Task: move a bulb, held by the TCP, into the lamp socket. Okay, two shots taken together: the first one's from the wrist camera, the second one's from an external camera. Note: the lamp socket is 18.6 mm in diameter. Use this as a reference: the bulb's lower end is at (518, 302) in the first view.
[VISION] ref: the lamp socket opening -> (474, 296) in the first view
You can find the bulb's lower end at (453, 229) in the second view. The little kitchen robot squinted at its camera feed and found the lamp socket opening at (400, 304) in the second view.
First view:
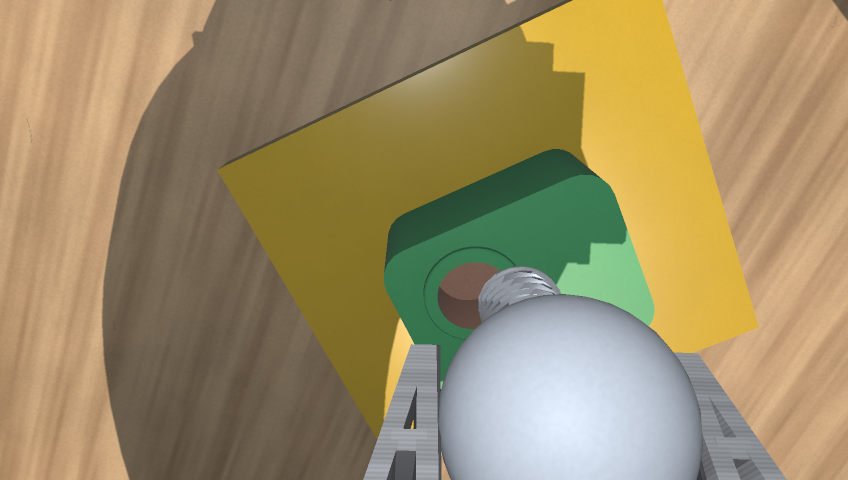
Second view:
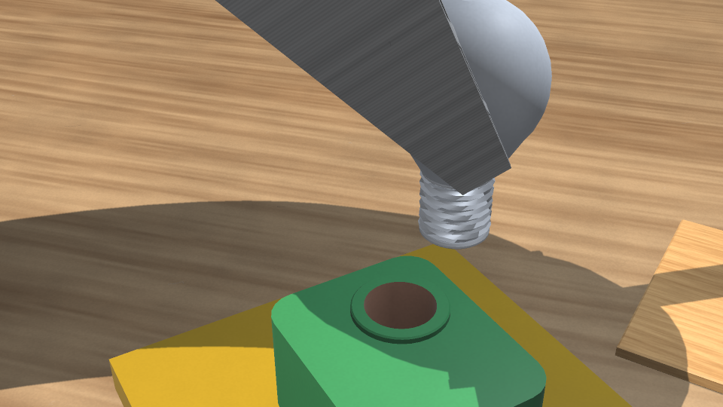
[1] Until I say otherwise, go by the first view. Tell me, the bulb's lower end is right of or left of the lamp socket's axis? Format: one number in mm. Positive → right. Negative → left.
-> +9
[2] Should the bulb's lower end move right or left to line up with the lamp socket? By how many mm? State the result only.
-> left, 9 mm
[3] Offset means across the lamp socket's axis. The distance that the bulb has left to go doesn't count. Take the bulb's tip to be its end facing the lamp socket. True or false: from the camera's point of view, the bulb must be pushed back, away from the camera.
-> True
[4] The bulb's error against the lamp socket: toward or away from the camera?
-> Toward
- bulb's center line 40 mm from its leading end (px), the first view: (566, 428)
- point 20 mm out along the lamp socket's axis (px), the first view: (483, 335)
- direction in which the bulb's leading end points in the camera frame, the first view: [-0.02, -0.34, 0.94]
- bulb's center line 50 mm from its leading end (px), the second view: (467, 25)
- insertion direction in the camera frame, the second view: [0.00, 0.84, 0.54]
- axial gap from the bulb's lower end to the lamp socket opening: 27 mm
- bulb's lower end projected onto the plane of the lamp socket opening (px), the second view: (448, 317)
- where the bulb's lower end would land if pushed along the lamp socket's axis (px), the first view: (500, 254)
